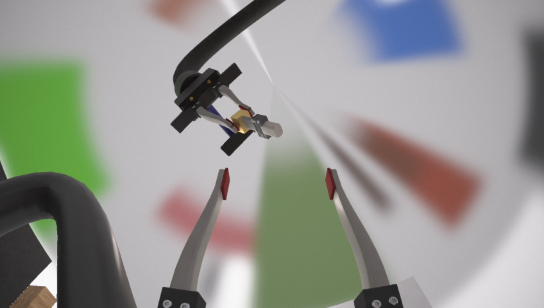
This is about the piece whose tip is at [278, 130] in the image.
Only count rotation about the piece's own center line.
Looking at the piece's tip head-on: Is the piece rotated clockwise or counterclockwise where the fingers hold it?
Clockwise
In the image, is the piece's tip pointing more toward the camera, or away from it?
Toward
